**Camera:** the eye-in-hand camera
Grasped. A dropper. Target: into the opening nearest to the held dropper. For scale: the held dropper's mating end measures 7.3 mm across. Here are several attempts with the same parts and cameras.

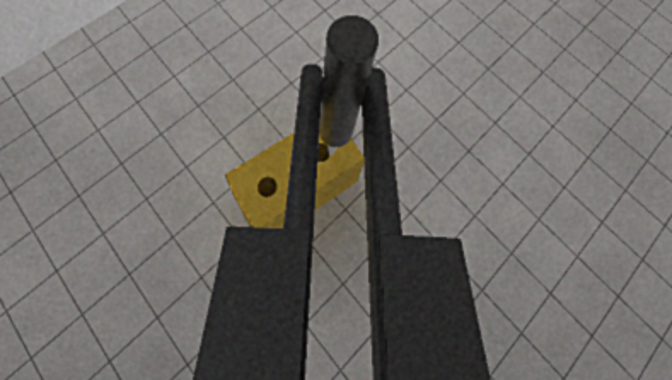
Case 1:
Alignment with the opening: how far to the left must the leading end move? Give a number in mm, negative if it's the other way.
4

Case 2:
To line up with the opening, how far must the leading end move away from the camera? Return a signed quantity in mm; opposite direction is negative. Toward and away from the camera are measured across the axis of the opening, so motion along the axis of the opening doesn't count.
0

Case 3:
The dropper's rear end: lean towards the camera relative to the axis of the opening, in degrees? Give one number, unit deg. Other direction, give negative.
3
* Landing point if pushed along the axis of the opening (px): (331,154)
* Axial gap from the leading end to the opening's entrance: 1 mm

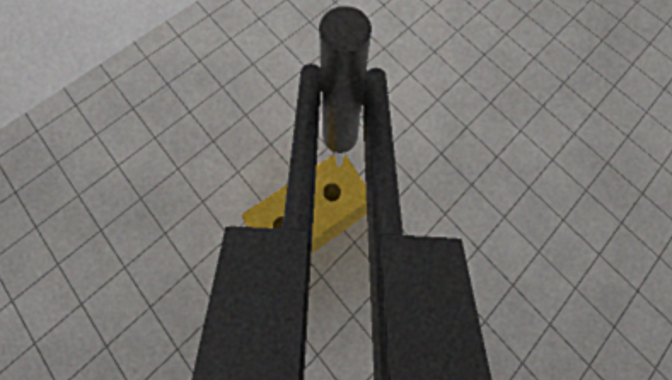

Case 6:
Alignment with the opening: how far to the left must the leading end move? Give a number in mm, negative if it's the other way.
2

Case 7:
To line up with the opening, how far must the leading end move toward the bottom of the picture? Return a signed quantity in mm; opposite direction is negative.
5

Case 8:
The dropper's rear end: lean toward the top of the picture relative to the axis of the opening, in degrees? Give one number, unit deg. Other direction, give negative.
0
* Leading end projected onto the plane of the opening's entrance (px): (335,179)

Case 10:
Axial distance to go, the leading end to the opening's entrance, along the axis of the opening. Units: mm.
Can't tell exactly from nearly end-on: probably 3 to 29 mm. A look from the side would settle it.

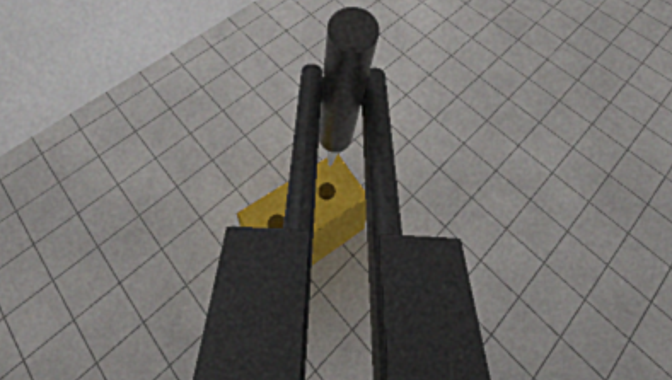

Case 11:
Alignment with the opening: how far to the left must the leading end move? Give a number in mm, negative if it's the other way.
1

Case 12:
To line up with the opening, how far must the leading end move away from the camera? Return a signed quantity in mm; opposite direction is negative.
0

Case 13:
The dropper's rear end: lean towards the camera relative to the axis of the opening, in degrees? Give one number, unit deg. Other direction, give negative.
11
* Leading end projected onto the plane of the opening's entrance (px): (329,190)
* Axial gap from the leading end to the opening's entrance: 24 mm

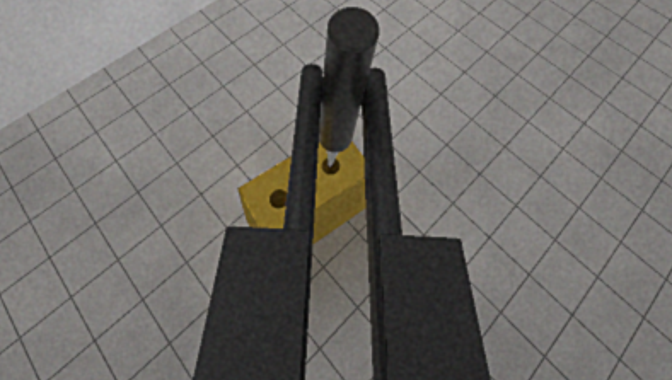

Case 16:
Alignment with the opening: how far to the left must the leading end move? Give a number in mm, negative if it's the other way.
0

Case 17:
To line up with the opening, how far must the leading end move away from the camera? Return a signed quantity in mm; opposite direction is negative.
3

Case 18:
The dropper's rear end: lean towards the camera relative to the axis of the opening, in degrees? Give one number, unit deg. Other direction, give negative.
9
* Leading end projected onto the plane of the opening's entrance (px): (330,173)
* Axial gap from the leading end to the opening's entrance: 9 mm

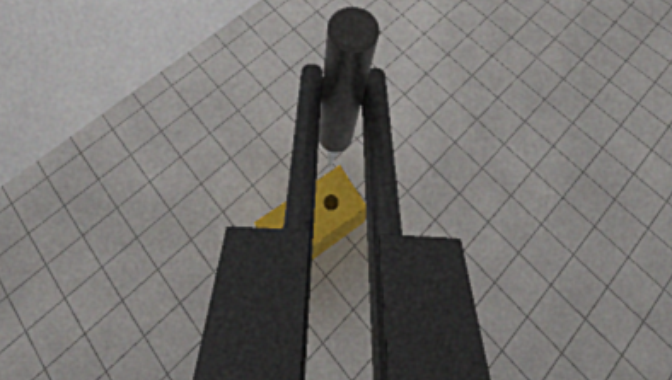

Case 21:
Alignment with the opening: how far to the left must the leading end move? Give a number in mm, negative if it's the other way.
0

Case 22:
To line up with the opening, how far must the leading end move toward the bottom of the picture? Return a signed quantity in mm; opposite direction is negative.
0

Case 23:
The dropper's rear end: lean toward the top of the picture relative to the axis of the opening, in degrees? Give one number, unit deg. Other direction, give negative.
-1
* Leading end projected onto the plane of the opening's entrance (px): (331,201)

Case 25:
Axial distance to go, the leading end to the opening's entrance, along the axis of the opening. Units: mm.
Can't tell exactly from nearly end-on: probably 42 to 73 mm. A look from the side would settle it.

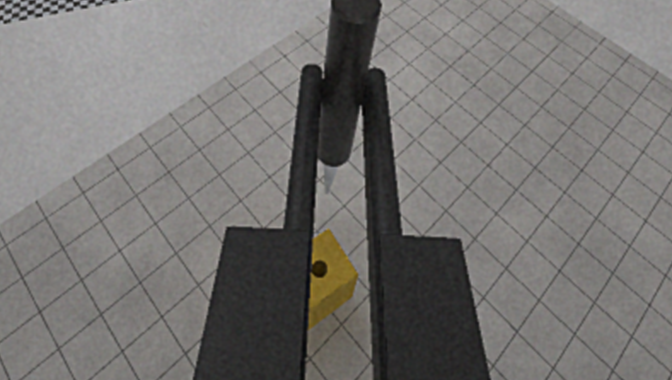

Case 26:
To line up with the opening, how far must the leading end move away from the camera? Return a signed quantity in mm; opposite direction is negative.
-7

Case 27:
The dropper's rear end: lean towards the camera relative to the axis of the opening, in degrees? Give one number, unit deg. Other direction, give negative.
1
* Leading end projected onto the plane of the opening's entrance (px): (319,253)
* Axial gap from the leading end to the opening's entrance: 68 mm
